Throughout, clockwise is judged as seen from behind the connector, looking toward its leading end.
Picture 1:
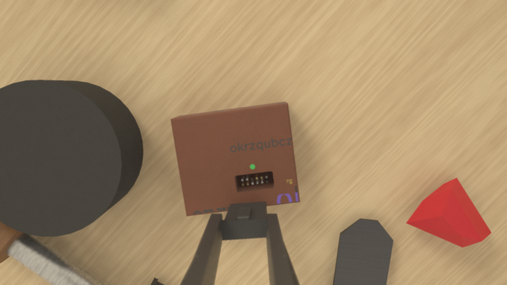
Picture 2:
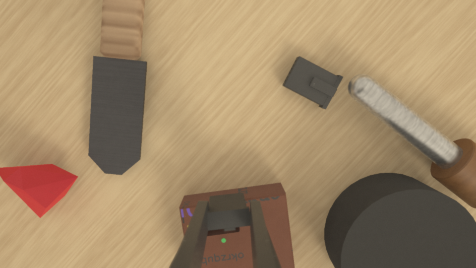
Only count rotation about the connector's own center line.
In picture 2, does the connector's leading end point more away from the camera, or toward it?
away
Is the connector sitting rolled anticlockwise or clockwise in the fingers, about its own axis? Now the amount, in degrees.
anticlockwise, 5.4 degrees
